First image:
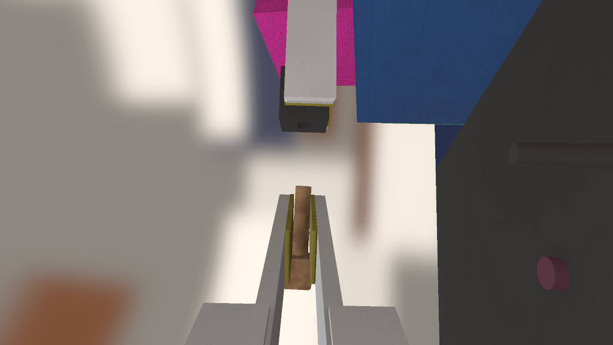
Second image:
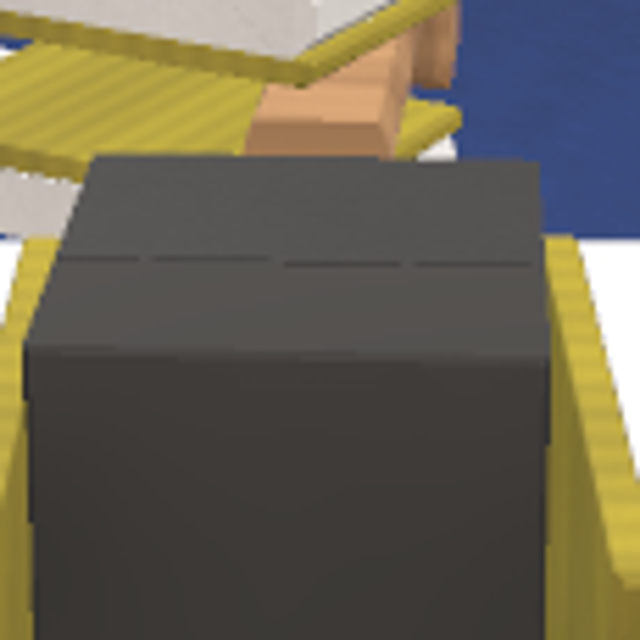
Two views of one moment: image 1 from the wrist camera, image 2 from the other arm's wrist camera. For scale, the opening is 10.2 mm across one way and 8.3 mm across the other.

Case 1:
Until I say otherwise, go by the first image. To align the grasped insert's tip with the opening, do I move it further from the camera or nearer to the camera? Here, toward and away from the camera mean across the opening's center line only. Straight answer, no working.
Further
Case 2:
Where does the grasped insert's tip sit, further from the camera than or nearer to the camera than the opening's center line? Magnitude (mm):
Nearer, 1 mm
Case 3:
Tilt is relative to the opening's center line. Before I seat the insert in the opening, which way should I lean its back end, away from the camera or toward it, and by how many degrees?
Toward the camera, by 3 degrees.
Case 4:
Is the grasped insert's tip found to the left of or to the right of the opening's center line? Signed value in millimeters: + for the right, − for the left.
0
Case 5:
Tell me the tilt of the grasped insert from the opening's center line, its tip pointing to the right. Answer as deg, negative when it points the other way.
2
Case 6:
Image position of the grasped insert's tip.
x=301, y=186
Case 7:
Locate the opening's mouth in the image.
x=303, y=125
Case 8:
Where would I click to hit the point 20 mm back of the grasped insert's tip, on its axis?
x=299, y=231
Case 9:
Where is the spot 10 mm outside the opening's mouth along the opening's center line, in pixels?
x=303, y=146
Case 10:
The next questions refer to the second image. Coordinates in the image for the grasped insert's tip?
x=316, y=160
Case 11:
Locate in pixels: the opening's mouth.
x=315, y=361
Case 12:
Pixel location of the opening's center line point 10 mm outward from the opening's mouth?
x=324, y=285
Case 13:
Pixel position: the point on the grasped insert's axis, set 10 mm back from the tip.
x=333, y=103
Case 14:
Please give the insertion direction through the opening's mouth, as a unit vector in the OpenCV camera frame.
[-0.06, 0.29, -0.96]
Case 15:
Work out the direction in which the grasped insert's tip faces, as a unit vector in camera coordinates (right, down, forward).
[-0.11, 0.31, -0.94]
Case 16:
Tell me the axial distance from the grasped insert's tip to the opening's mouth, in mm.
29 mm
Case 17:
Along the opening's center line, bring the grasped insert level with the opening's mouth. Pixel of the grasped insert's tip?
x=287, y=354
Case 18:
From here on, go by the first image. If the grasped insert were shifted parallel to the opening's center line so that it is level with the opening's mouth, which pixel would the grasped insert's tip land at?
x=303, y=124
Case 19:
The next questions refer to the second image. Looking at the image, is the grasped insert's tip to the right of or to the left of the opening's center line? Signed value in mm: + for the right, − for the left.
-1
